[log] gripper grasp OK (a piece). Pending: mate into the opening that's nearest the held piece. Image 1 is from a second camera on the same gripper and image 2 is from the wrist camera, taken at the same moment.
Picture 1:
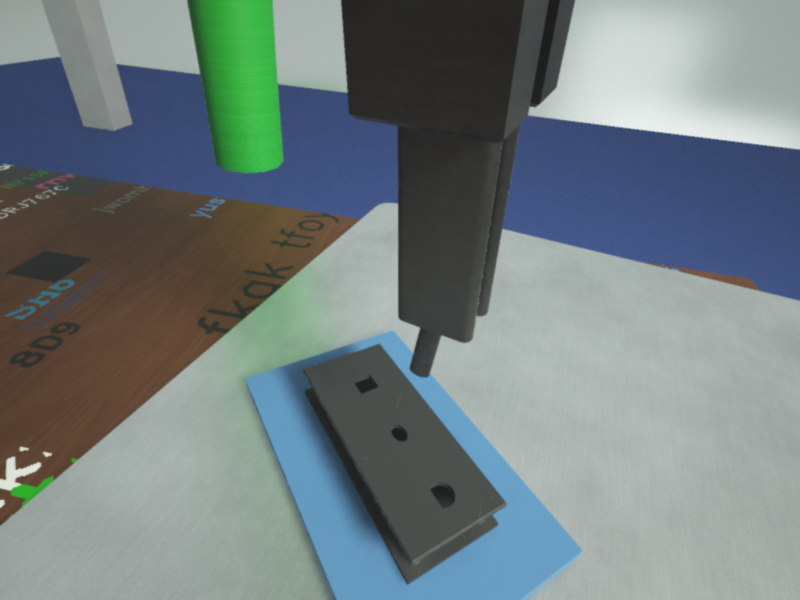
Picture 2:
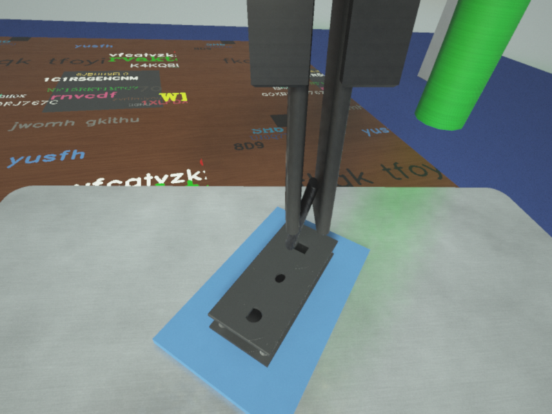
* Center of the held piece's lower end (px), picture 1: (419, 372)
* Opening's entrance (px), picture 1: (399, 432)
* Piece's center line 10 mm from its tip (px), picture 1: (425, 349)
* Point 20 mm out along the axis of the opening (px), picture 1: (403, 397)
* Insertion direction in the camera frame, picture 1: [-0.08, 0.81, 0.59]
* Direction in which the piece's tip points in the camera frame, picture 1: [-0.19, 0.84, 0.51]
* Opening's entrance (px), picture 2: (280, 277)
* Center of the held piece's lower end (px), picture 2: (289, 244)
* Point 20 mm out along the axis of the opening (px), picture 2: (284, 256)
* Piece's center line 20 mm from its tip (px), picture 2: (299, 218)
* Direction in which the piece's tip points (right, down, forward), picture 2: [-0.21, 0.69, 0.70]
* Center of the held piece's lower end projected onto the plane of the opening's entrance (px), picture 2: (282, 282)
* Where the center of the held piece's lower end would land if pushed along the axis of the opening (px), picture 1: (409, 435)
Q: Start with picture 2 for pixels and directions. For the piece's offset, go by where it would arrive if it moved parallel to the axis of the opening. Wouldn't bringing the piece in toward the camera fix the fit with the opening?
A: No
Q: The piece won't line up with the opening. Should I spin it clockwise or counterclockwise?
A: Spin it 31° clockwise.
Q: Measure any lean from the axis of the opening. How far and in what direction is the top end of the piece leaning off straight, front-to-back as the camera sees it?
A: 2° toward the camera
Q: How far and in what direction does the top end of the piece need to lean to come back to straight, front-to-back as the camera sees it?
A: 2° away from the camera
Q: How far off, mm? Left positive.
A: -1.8 mm
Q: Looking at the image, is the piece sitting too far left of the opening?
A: No
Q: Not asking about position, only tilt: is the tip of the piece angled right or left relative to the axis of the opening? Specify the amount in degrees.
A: 7° left
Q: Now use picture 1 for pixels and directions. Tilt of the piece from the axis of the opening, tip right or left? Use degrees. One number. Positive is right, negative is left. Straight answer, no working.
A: -6
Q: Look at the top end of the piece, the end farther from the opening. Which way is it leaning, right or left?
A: Right
